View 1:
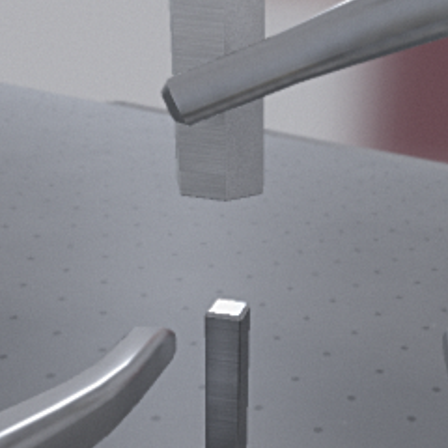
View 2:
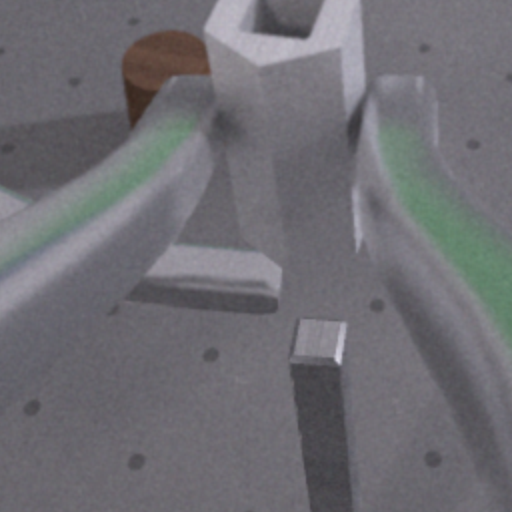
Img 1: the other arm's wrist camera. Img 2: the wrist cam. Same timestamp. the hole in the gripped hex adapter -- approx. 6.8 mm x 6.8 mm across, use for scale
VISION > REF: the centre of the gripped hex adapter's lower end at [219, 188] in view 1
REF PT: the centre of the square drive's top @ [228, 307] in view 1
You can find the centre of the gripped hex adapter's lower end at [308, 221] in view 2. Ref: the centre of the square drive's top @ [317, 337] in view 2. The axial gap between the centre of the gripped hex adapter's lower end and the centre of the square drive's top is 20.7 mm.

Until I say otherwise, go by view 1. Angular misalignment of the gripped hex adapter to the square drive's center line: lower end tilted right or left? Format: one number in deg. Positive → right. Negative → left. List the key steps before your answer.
Lower end at [219, 188]
20 mm back along its center line: [217, 57]
If it were straight, that would be at [220, 57]
The difference has a component of 3.1 px left
At about 6.93 px/mm, that's 3.1 / 6.93 = 0.4 mm
Its top leans asin(0.4 / 20) = 1° that way, so its lower end points right
So: 1

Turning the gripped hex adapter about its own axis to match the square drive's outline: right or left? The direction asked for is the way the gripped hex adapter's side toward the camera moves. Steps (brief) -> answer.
Across its lower end, its midline runs from [179, 183] to [260, 194]
Matched to the square drive, that would run from [177, 184] to [262, 193]
So it's rolled about 6° left
So: right

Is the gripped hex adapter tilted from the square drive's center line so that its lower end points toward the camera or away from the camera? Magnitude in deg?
0°
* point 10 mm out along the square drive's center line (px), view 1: [228, 252]
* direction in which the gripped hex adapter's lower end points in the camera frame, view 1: [-0.08, 0.91, 0.40]
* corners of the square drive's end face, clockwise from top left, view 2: [299, 317], [342, 320], [336, 359], [292, 355]
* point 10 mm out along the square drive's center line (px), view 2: [312, 290]
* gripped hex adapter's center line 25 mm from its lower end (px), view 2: [287, 52]
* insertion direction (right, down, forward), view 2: [0.00, 0.74, 0.68]
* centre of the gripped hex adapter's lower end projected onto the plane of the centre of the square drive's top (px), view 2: [319, 326]
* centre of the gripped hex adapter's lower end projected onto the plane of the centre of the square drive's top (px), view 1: [219, 306]
